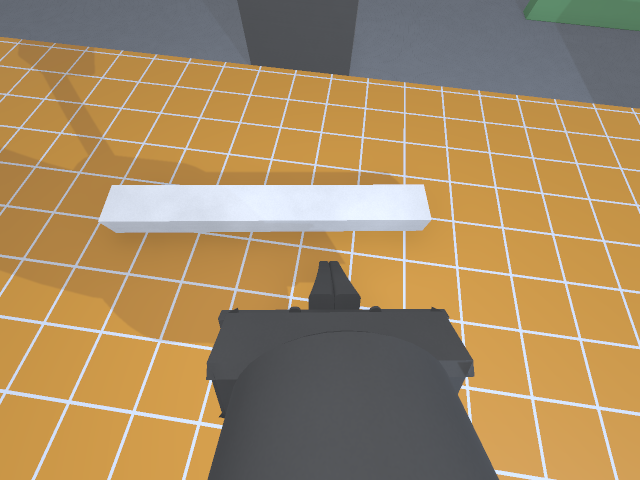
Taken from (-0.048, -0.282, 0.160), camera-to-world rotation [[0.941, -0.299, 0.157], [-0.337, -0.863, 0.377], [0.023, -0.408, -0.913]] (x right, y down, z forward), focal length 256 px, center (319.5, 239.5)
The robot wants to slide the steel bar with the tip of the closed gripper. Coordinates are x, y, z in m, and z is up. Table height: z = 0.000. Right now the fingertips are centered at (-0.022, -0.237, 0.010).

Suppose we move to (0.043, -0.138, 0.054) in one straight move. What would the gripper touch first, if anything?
Nothing

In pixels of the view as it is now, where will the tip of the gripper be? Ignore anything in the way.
(373, 73)

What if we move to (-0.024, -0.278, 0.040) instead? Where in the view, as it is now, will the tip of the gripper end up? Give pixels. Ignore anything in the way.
(360, 326)

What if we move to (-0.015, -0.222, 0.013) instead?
(331, 238)

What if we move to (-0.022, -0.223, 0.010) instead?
(321, 245)
